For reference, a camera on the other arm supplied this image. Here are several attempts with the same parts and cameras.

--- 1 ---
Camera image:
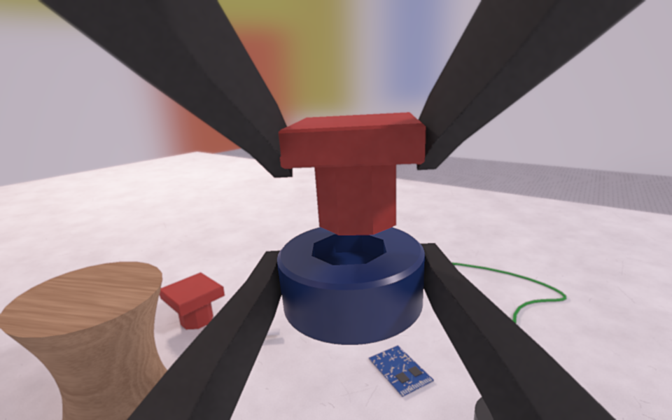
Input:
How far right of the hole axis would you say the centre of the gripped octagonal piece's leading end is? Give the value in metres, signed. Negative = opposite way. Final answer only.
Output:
+0.0047

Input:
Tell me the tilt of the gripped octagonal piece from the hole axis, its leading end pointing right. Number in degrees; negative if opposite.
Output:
0.0

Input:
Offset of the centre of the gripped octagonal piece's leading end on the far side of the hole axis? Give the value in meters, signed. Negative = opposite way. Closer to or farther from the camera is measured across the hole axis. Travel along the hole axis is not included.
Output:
-0.0025
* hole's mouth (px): (348, 247)
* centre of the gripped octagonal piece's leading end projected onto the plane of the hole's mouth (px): (359, 249)

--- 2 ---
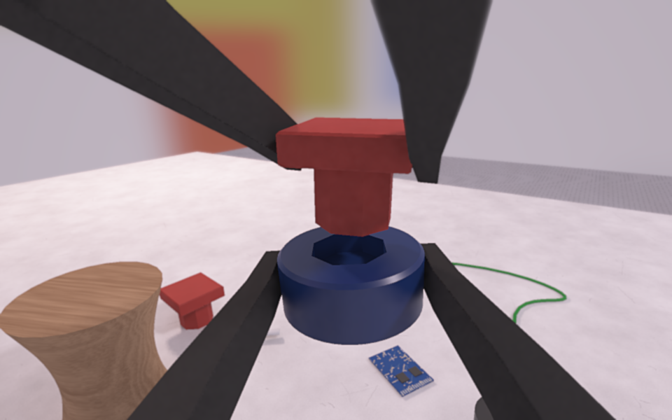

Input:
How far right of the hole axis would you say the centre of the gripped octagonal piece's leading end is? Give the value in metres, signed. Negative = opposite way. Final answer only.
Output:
+0.0028

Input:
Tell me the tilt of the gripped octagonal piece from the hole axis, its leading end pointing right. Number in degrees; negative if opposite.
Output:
-3.2

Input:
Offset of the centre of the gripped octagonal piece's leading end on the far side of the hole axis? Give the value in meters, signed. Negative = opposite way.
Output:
+0.0034
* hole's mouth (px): (348, 247)
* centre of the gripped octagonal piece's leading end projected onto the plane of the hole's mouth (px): (354, 244)

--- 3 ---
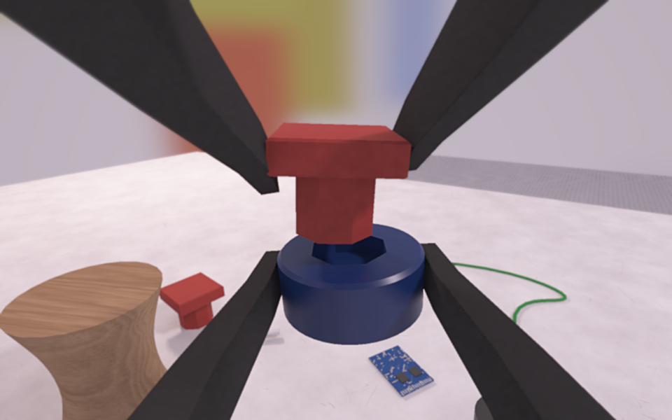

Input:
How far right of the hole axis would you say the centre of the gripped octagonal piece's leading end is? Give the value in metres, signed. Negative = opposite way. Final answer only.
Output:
-0.0061

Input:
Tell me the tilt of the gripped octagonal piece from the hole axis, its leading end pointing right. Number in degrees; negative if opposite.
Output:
-5.2

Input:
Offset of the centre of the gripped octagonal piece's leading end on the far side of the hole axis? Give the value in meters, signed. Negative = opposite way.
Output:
-0.0012
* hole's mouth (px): (348, 247)
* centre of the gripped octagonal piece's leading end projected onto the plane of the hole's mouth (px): (335, 249)

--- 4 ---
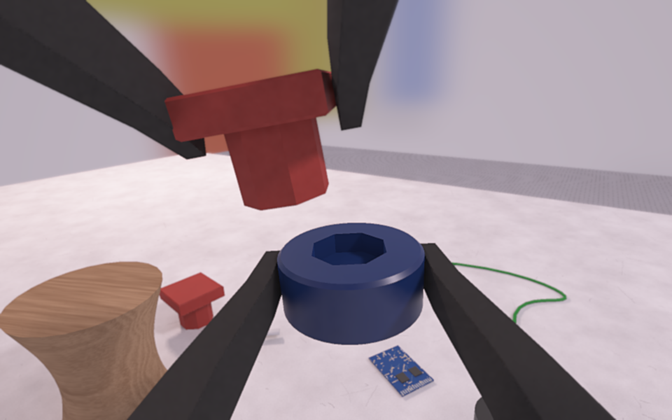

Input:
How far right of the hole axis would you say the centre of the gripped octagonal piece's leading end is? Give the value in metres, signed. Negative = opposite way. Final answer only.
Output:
-0.0235

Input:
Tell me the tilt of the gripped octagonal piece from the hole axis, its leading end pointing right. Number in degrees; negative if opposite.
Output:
+6.7

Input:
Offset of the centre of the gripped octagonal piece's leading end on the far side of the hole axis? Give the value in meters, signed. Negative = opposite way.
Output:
-0.0089
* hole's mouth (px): (348, 247)
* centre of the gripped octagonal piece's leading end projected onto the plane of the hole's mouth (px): (295, 261)

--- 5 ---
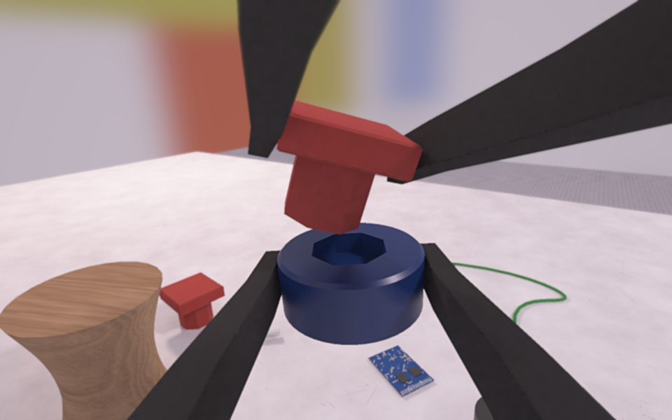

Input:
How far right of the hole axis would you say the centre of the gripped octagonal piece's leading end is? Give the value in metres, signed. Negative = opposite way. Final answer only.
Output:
-0.0113

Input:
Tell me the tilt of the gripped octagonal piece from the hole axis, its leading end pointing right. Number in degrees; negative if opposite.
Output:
-18.3
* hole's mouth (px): (348, 247)
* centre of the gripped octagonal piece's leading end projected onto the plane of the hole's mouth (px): (323, 249)

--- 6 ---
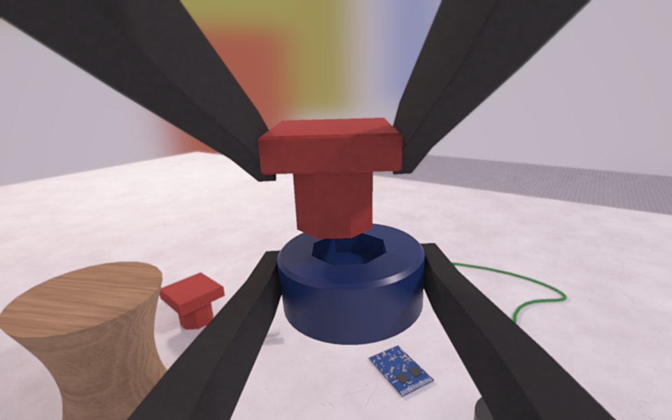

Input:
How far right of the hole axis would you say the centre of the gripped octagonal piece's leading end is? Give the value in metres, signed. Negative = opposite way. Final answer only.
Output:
-0.0054

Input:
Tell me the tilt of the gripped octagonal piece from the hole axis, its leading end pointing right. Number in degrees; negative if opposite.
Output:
-1.7

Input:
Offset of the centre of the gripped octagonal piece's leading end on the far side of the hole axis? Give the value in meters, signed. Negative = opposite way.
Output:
+0.0006
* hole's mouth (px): (348, 247)
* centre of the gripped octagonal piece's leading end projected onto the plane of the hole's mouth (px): (336, 247)

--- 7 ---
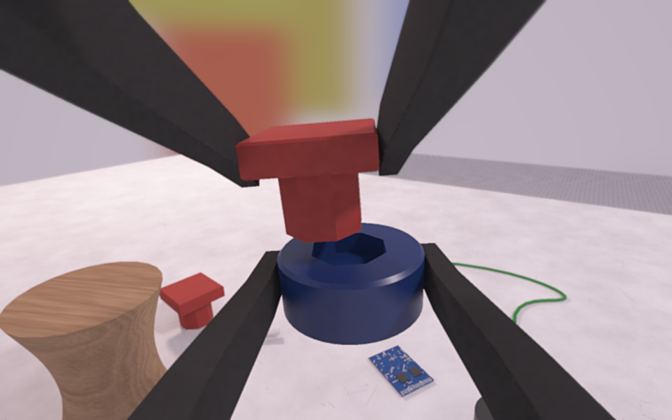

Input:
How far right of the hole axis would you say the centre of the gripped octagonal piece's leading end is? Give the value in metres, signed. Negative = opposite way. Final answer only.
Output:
-0.0098

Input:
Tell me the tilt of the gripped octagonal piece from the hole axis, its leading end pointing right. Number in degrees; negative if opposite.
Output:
+1.8

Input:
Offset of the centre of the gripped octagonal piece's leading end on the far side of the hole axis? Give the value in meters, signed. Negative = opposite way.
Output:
-0.0004
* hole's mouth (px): (348, 247)
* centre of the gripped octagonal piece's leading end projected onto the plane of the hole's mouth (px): (326, 249)
